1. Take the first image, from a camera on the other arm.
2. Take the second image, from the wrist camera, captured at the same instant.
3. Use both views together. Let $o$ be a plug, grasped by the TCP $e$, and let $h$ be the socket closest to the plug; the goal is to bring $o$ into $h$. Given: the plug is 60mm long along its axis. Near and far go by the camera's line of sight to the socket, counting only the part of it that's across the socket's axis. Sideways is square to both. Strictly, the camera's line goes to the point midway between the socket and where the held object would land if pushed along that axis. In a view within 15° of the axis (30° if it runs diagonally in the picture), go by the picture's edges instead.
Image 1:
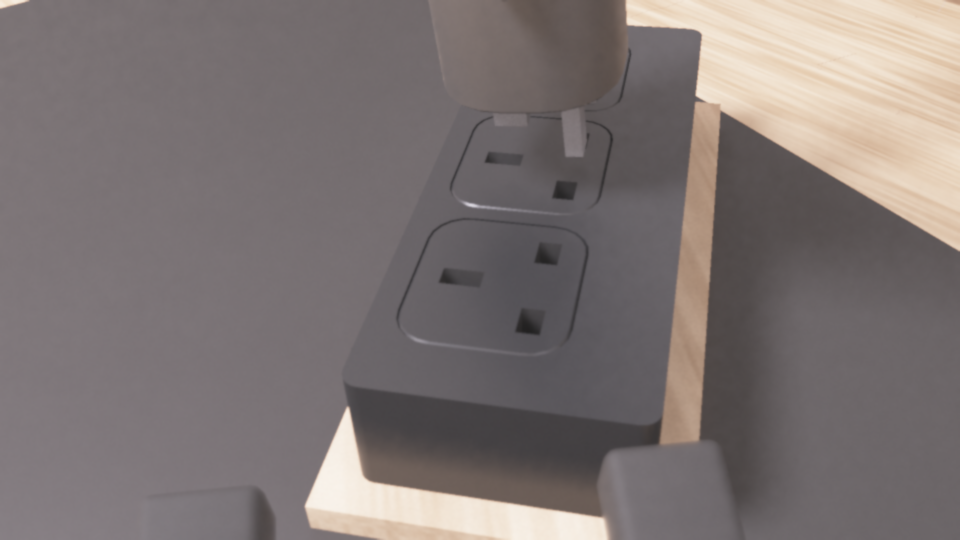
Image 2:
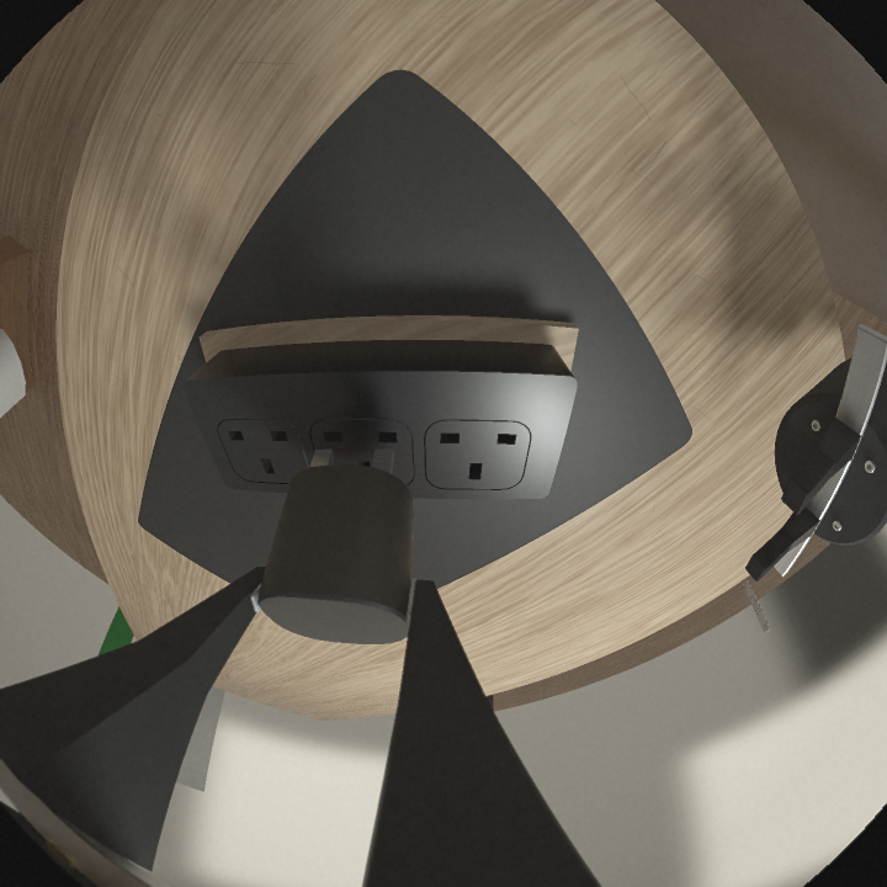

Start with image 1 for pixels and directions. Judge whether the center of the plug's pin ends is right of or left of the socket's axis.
Right
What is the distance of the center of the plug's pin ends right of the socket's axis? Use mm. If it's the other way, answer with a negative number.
2.5
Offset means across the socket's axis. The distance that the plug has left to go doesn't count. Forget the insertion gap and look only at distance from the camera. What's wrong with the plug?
Too close to the camera.
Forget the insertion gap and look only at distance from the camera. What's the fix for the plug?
Move it away from the camera.
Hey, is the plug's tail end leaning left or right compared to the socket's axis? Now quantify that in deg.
Left, 5°
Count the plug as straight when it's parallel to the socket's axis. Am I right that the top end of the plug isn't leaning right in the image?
Yes
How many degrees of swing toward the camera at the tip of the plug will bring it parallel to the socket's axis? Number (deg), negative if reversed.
1
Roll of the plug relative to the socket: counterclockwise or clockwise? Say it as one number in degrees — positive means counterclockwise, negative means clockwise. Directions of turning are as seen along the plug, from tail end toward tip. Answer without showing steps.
0
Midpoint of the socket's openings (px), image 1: (533, 161)
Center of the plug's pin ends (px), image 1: (543, 123)
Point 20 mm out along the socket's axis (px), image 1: (532, 90)
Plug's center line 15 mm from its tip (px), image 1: (537, 68)
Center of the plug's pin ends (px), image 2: (358, 470)
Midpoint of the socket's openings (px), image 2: (362, 455)
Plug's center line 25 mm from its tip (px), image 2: (348, 525)
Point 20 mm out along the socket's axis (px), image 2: (352, 490)
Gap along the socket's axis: 11.7 mm
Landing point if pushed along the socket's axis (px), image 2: (364, 450)
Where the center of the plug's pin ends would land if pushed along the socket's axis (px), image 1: (543, 164)
